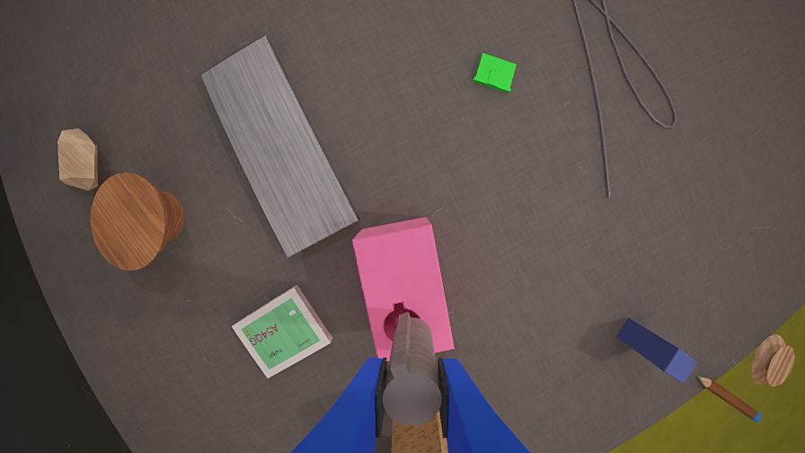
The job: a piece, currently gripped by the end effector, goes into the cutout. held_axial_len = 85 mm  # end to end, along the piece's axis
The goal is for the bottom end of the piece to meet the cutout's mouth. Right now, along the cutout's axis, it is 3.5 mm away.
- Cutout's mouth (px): (402, 327)
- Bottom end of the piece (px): (412, 335)
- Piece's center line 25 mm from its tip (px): (412, 349)
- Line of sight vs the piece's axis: 15°
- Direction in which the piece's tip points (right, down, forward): [0.02, 0.00, 1.00]
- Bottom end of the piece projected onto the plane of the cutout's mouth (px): (412, 333)
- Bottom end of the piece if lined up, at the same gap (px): (402, 329)

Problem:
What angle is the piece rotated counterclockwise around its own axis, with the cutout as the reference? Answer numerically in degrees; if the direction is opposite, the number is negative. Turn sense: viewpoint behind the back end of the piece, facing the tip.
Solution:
11

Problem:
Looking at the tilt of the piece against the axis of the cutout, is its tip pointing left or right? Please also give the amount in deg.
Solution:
1° right

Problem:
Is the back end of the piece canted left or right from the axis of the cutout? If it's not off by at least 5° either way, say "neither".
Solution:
neither

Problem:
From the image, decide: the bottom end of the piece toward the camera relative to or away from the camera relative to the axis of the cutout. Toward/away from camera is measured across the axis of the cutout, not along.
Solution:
Away

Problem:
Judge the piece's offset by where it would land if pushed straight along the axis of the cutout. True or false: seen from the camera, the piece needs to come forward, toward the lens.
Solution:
True

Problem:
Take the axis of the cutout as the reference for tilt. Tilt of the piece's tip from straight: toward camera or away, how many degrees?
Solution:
Away, 5°

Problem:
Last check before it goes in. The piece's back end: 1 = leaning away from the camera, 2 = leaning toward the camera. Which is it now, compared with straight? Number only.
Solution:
2
